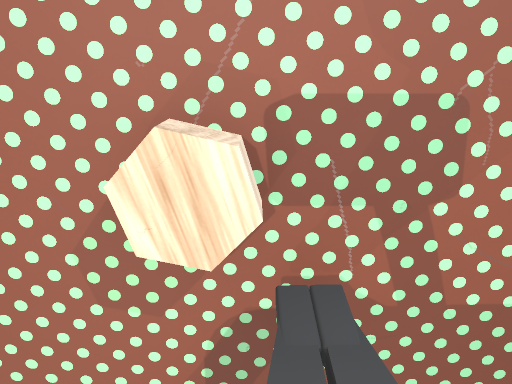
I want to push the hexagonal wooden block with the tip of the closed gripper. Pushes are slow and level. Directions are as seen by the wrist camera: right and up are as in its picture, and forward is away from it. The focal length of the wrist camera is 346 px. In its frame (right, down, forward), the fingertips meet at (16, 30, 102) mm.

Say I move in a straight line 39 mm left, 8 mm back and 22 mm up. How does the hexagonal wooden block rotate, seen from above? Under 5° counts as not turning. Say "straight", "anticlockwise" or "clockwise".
clockwise

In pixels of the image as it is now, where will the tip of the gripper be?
(170, 220)

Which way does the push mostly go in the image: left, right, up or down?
left
